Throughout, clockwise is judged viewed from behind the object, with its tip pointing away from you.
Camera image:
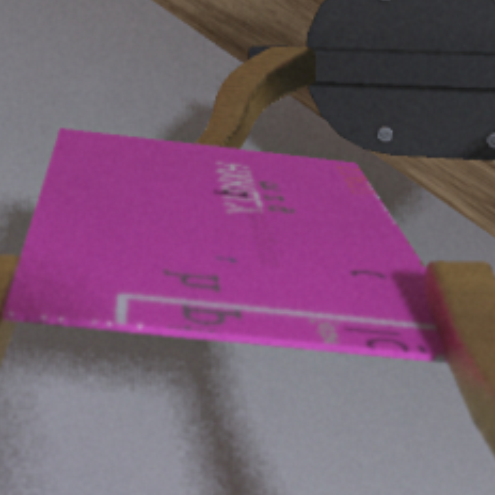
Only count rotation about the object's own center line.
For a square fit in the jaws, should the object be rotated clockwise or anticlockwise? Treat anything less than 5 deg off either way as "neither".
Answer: anticlockwise
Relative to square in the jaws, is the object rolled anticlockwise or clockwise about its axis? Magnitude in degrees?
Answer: 7 deg clockwise
